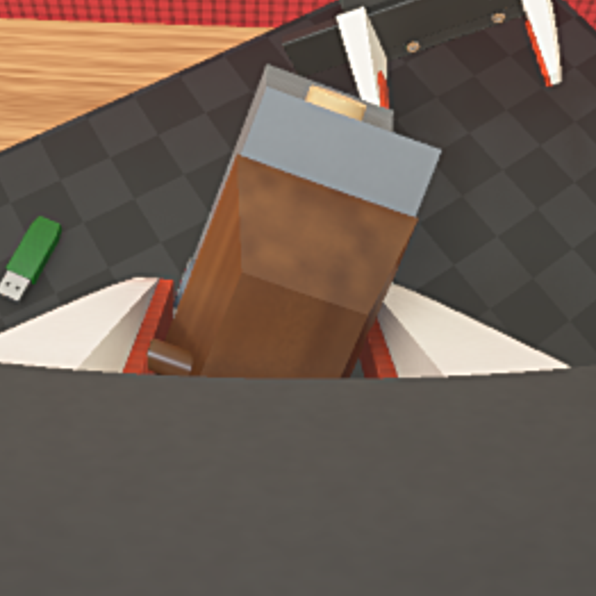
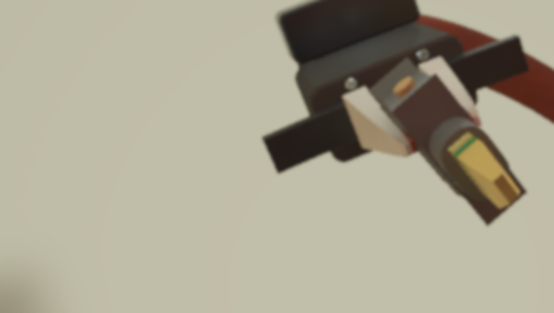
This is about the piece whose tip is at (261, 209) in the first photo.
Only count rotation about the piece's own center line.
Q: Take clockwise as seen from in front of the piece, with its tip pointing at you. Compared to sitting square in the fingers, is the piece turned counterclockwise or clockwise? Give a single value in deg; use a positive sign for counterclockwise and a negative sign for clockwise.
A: 20

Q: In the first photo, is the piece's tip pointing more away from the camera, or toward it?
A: Away

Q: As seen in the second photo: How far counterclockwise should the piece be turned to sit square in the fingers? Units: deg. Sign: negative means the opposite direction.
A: -20
